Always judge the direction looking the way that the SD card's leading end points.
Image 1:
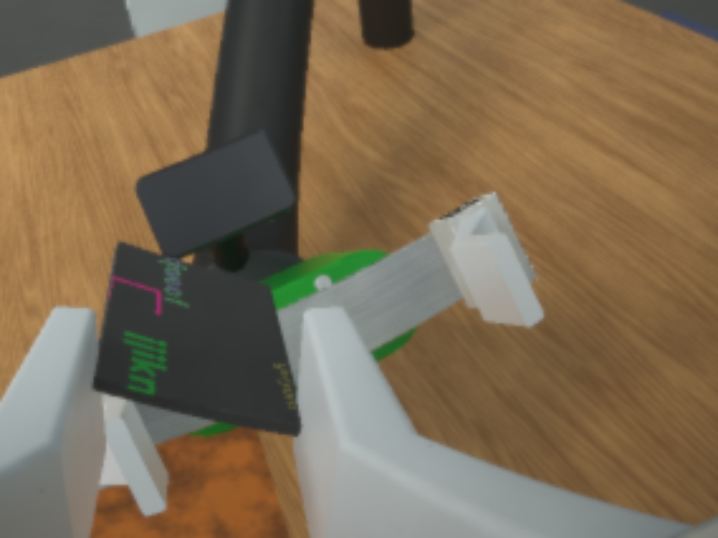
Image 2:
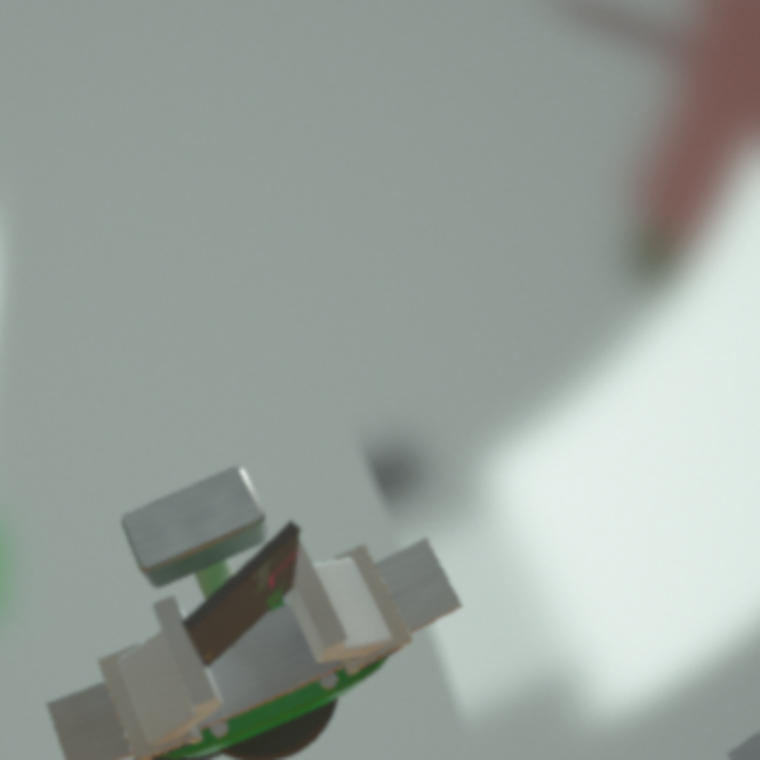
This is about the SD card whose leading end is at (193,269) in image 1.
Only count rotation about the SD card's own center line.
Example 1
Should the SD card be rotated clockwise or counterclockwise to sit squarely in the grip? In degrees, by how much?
20.5° counterclockwise
